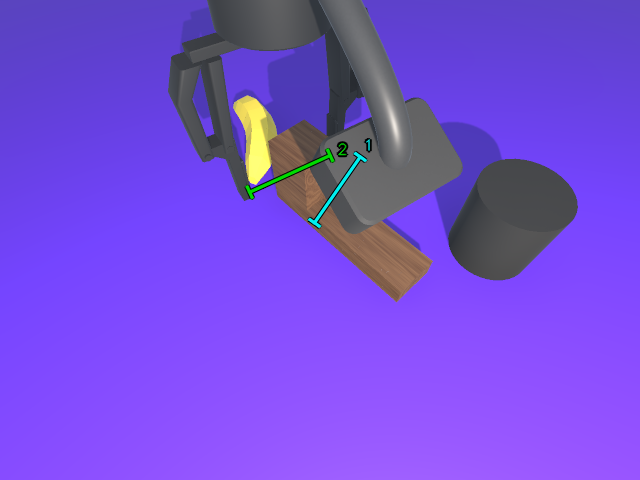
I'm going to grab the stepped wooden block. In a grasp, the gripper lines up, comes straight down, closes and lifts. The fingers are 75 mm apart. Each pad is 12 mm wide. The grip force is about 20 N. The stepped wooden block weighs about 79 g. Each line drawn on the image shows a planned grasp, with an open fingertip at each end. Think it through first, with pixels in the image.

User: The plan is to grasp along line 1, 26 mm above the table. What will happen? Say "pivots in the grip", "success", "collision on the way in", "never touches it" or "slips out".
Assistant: Open fingertips: (314, 222) and (360, 156)
Way in: clear.
The fingers overlap it by 34 mm from their tips.
They meet a corner or a slope.
That's too steep for friction to hold.
Answer: slips out
